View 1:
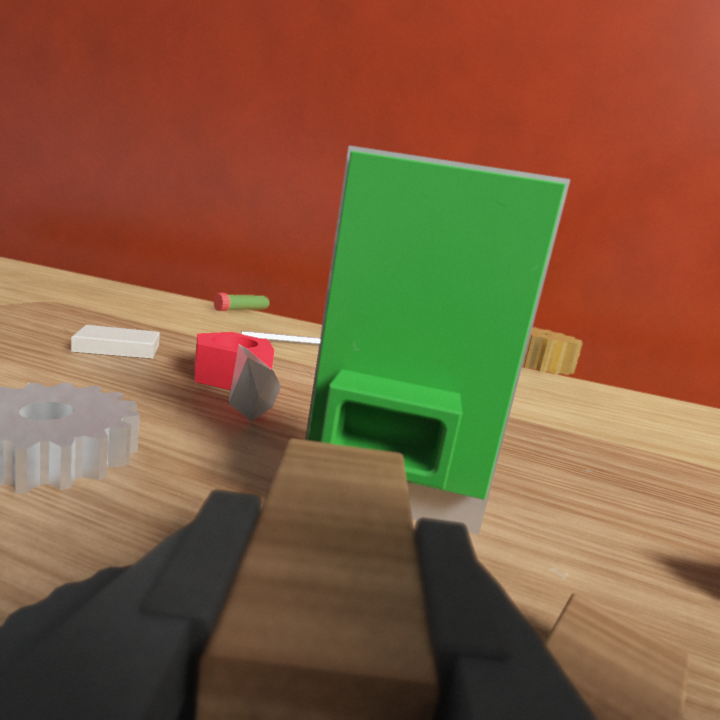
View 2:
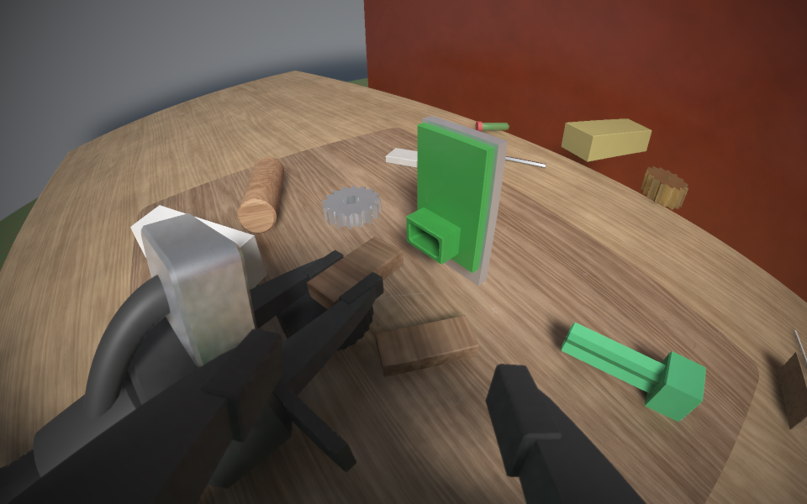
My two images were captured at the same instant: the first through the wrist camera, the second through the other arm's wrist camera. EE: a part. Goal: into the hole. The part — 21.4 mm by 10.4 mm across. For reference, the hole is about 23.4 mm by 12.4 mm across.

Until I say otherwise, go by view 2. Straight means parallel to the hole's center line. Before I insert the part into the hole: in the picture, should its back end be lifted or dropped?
Lifted
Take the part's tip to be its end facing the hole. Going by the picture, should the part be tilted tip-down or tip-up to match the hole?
tip-down
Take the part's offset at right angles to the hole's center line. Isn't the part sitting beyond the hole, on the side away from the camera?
Yes
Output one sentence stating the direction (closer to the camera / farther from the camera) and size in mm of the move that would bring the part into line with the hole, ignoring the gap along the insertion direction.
Move it 4.2 mm closer to the camera.
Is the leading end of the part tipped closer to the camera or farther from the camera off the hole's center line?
Farther
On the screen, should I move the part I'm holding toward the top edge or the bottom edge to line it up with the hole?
bottom
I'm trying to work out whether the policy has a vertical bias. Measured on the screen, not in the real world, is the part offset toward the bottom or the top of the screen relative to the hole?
Top
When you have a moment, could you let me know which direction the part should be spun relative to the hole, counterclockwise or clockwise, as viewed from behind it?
Clockwise
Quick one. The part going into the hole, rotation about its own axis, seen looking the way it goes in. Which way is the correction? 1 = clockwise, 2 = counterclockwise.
1
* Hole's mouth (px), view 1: [387, 438]
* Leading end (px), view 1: [342, 471]
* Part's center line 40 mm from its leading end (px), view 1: [322, 641]
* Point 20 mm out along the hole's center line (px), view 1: [375, 478]
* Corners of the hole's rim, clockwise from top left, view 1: [340, 401], [445, 423], [433, 474], [332, 451]
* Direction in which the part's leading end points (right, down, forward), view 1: [0.02, -0.24, 0.97]
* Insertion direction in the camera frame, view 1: [0.16, -0.22, 0.96]
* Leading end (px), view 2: [388, 250]
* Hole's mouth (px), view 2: [423, 240]
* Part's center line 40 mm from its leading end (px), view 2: [334, 289]
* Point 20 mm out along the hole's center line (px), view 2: [396, 255]
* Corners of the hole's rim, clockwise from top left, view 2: [409, 222], [438, 240], [437, 258], [409, 239]
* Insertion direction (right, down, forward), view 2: [0.75, -0.43, 0.50]
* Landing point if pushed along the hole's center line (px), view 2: [415, 235]
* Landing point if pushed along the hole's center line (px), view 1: [360, 431]
